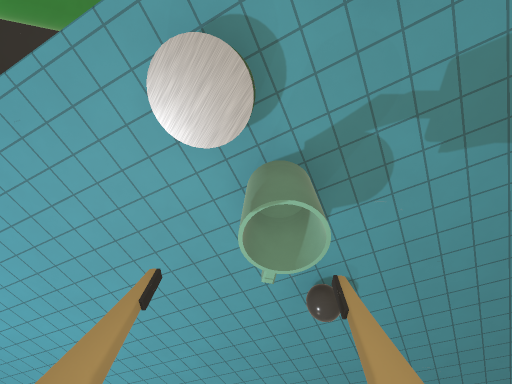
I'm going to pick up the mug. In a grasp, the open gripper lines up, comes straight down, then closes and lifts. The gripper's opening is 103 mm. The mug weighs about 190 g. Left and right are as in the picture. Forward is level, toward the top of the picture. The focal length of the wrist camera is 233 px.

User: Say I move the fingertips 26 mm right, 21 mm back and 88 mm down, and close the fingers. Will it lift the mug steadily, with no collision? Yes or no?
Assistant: Yes

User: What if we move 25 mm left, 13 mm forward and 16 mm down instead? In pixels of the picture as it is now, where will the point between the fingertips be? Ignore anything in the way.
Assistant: (208, 240)

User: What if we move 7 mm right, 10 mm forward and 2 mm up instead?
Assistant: (257, 266)
